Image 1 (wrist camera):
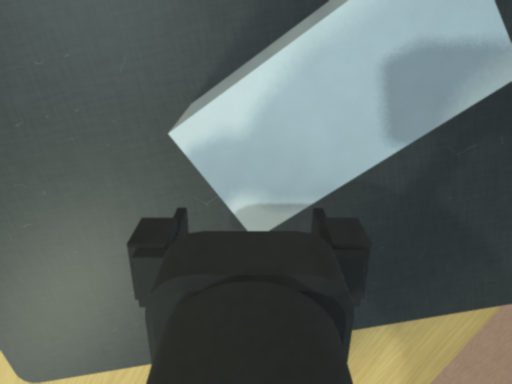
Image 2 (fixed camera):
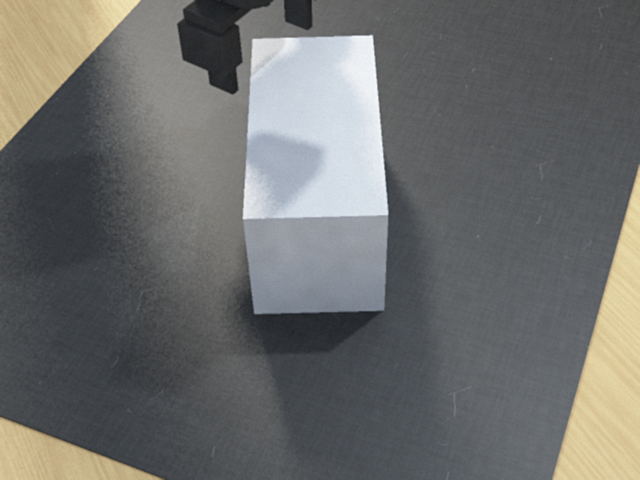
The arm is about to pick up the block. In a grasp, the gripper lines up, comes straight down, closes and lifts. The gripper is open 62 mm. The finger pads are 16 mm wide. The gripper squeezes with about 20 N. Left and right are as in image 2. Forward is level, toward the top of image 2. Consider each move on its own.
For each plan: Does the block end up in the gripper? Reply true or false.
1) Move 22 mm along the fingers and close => false
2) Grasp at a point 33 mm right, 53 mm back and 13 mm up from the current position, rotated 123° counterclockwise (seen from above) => false
